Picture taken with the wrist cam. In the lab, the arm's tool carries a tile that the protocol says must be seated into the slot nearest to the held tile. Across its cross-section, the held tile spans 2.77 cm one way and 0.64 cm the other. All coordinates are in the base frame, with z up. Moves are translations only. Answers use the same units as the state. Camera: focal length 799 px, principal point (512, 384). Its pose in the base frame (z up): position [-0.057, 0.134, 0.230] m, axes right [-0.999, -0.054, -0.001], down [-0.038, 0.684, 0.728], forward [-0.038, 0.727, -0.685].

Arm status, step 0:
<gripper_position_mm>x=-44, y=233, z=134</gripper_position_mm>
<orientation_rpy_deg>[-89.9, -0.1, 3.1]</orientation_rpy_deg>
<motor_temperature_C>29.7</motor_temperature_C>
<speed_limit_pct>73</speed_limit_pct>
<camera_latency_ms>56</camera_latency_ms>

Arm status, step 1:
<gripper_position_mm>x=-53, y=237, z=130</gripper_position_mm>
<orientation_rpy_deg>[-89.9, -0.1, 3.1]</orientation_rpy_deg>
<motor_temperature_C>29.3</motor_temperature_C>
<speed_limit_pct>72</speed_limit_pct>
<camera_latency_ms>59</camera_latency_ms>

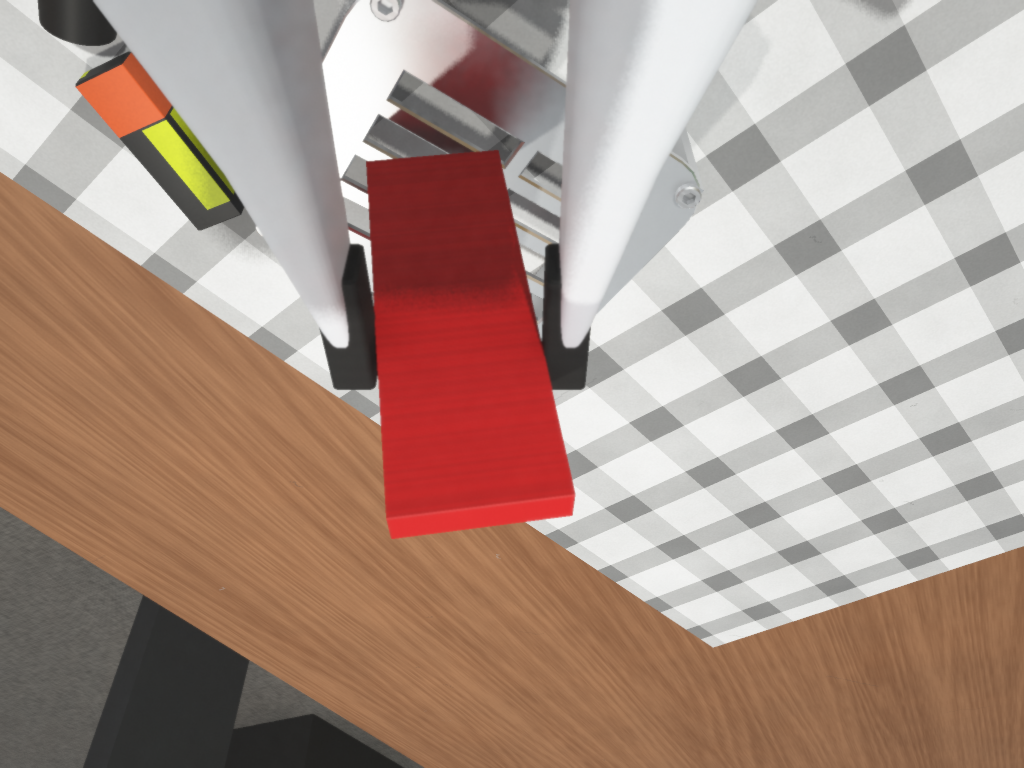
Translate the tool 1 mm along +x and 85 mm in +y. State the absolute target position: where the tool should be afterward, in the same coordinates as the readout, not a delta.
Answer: x=-52, y=322, z=130
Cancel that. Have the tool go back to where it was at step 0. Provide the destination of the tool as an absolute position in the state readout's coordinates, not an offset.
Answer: x=-44, y=233, z=134
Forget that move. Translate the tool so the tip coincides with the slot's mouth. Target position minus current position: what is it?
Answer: x=1, y=2, z=-5
